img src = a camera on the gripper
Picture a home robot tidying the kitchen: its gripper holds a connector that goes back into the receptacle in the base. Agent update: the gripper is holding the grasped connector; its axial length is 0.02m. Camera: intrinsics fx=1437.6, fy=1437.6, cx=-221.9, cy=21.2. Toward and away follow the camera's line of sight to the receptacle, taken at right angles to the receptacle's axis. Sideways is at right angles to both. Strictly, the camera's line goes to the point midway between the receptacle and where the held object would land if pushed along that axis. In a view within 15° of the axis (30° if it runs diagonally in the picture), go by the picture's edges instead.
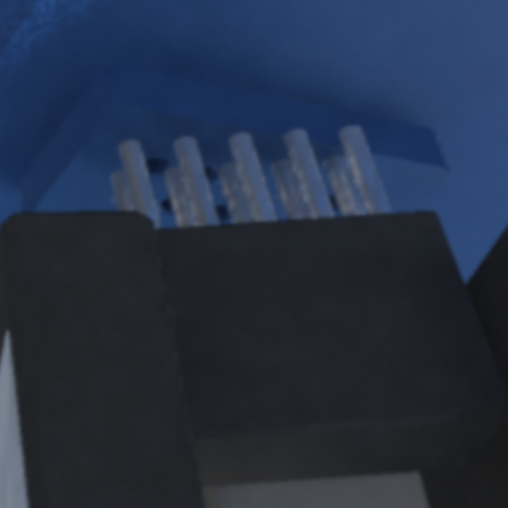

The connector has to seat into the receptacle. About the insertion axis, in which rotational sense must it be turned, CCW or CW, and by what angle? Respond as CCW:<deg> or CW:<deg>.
CW:20
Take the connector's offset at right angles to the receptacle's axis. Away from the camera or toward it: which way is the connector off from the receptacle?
toward
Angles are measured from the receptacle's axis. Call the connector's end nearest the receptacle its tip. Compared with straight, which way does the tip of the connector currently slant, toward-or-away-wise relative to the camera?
Toward the camera
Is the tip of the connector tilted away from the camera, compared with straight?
No
